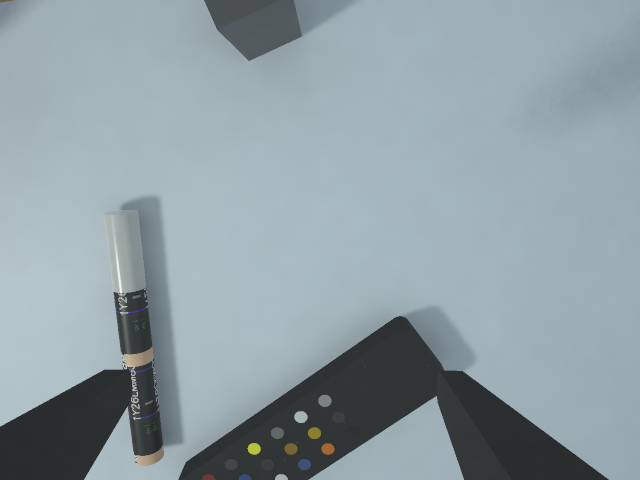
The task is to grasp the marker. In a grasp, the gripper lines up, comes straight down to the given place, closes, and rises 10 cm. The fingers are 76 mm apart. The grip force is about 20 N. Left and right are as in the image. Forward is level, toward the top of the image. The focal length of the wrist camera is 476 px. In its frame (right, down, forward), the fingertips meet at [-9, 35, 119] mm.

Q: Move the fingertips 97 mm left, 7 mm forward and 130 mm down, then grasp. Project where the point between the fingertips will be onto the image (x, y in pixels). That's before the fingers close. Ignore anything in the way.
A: [115, 242]

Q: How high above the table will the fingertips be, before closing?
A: 7 mm

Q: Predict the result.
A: It's held firmly, and lifts cleanly.
